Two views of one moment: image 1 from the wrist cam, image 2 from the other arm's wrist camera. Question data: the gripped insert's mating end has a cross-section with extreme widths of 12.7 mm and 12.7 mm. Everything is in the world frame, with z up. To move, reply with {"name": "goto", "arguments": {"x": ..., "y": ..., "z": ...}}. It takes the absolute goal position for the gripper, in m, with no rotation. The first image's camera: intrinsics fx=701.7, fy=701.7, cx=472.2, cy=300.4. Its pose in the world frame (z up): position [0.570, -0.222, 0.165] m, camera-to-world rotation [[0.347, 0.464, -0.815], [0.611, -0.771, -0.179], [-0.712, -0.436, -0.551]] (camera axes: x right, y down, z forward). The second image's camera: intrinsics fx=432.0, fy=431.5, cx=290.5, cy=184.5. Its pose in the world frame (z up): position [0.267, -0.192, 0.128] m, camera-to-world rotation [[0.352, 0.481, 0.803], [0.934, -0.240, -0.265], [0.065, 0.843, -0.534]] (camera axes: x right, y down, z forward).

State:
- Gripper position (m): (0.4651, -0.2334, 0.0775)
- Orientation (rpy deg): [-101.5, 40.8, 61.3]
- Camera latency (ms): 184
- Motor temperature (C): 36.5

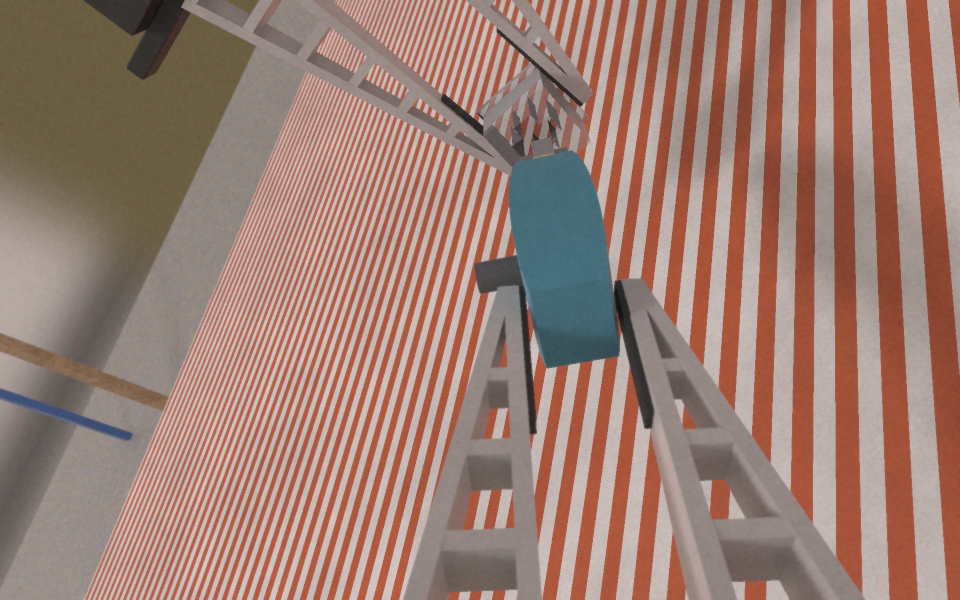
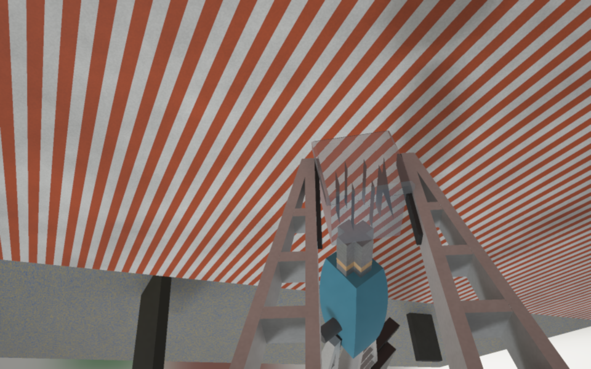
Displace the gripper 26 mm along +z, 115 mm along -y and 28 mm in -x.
{"name": "goto", "arguments": {"x": 0.4371, "y": -0.3484, "z": 0.1035}}
